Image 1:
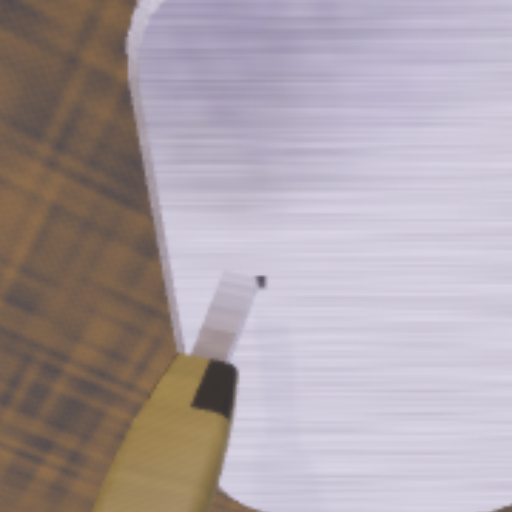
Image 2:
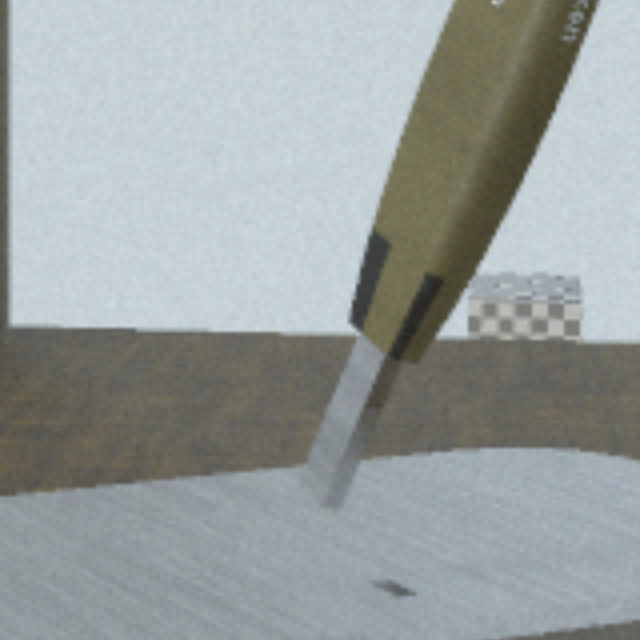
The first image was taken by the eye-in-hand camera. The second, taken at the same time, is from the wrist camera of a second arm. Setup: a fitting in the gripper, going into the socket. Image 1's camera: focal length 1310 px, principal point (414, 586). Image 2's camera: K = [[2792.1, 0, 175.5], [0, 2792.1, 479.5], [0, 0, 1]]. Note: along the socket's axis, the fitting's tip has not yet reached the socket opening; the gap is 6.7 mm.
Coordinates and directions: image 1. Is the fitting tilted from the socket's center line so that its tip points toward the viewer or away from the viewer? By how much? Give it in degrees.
toward, 18°

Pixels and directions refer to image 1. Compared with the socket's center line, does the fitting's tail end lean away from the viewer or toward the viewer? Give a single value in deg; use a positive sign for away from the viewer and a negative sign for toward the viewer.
18

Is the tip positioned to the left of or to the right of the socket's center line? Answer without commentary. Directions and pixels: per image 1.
left

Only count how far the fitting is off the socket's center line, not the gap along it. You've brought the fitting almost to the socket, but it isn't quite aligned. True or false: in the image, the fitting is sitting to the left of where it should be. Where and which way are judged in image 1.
True

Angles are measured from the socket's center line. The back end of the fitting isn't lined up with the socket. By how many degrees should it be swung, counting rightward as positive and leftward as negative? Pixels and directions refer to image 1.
+12°

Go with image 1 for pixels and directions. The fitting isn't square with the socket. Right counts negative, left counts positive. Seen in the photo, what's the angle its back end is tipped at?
12°

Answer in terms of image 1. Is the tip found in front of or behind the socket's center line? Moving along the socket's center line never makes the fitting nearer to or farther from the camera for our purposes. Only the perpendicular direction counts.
in front

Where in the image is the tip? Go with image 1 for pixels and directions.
(241, 277)

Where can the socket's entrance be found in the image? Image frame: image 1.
(248, 282)

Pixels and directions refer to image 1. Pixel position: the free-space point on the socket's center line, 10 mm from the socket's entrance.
(240, 340)

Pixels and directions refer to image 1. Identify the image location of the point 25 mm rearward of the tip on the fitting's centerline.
(163, 481)

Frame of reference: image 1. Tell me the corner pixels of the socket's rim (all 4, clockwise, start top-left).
(229, 276), (265, 276), (266, 288), (230, 288)

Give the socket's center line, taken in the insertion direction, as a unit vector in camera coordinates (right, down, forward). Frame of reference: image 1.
[-0.01, -0.77, 0.64]

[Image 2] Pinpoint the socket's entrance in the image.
(394, 588)

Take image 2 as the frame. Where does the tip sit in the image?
(318, 496)

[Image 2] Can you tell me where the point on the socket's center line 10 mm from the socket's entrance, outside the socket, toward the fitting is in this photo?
(397, 441)

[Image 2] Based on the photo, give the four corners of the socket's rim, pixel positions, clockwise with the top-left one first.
(368, 583), (390, 580), (420, 594), (398, 597)

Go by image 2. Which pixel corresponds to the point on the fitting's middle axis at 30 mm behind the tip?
(497, 68)

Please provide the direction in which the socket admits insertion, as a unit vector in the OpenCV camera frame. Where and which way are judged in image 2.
[-0.01, 0.98, 0.22]

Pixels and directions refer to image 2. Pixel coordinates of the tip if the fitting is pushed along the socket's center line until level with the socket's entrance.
(316, 596)

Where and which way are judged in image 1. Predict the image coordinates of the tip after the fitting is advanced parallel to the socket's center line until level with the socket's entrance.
(246, 239)
